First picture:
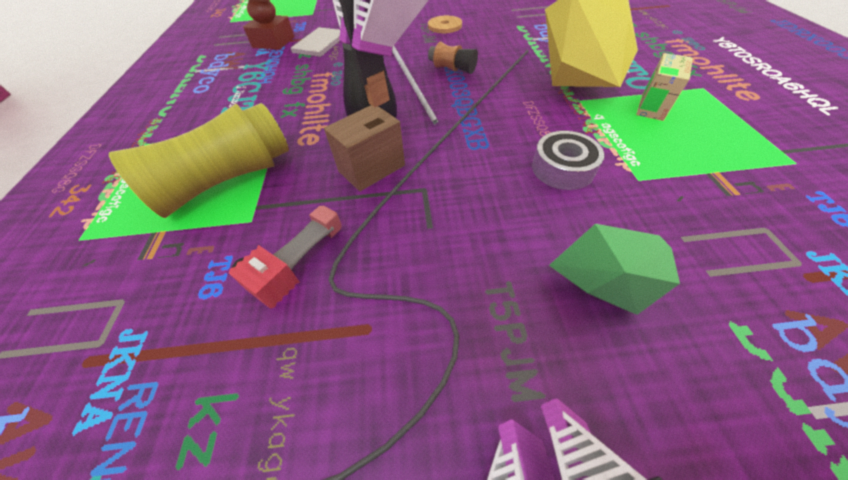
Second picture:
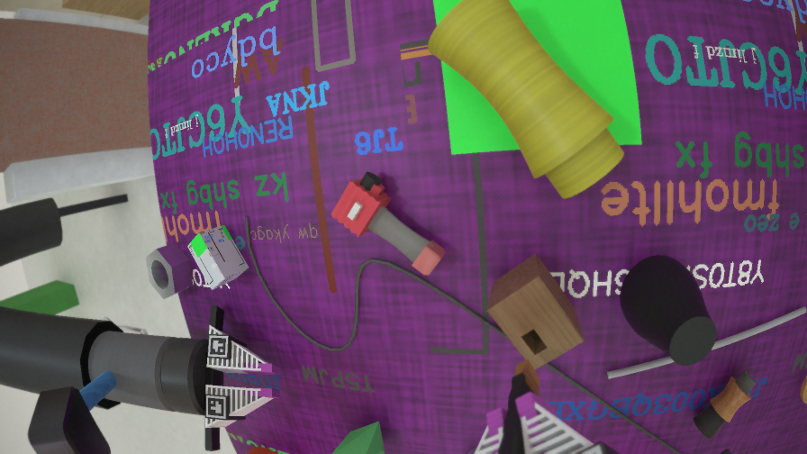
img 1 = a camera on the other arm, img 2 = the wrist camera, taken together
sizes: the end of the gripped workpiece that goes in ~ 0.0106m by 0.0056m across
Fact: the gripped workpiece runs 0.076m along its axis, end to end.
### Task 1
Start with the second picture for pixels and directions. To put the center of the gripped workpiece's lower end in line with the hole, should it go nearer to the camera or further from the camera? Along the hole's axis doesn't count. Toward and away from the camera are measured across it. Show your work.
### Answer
The second picture: tip at (528, 370), hole at (534, 342)
The first picture: tip at (379, 102), hole at (374, 123)
Let g be the gap along the axis, d the offset away from the second picture's camera, and s the offset to the right in the second picture
s ≈ -2.8 mm
In the second picture it looks 12.0 mm out along the axis: 0.5 g + 0.87 d + 0.01 s = 12.0
In the first picture it looks 10.9 mm out along the axis: 0.85 g - 0.03 d + 0.53 s = 10.9
Solving: g = 14.8 mm, d = 5.3 mm
=> nearer

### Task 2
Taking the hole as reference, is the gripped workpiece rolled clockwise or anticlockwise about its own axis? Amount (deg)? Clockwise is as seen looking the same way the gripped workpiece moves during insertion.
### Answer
4° clockwise

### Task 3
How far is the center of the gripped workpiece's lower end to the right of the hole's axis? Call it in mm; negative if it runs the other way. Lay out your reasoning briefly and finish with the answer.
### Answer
Tip at (528, 370), hole at (534, 342)
Gap along the axis ≈ 14.9 mm
Pushed straight in, it lands at (528, 352)
Its miss has a component of 6.2 px to the left
Scale that way ≈ 2.18 px/mm
Offset = 6.2 / 2.18 = 2.8 mm
=> -2.8

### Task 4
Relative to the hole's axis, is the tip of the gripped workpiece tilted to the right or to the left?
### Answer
right

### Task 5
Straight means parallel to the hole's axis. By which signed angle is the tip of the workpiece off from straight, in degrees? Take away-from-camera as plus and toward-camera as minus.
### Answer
+3°

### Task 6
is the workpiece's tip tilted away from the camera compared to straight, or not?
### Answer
yes

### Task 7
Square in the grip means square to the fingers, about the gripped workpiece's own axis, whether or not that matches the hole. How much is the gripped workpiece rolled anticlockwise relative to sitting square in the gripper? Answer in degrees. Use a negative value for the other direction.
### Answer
-4

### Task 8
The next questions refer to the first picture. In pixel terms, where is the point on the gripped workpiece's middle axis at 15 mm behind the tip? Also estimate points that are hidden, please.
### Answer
(373, 76)

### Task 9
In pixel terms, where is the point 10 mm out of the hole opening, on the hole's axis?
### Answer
(371, 108)

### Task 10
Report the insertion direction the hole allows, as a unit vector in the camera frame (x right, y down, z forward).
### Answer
[0.05, 0.60, 0.80]

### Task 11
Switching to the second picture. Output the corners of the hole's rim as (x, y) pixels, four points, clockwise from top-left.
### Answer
(520, 336), (533, 329), (547, 347), (534, 355)

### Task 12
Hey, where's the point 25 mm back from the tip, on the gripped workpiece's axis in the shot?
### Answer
(524, 405)

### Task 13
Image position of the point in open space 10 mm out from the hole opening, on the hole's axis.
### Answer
(534, 353)

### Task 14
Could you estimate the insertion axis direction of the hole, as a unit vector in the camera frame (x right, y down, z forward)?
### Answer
[0.31, -0.21, 0.93]

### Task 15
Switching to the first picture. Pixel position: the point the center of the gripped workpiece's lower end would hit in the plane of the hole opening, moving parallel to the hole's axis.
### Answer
(383, 124)

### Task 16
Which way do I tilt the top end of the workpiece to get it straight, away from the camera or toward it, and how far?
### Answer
Away from the camera, 2 degrees

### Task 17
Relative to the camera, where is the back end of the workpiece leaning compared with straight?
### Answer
Toward the camera

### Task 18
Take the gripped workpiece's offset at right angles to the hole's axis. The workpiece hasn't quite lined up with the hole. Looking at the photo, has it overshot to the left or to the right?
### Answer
It has overshot to the right.

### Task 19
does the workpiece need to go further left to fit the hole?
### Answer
yes
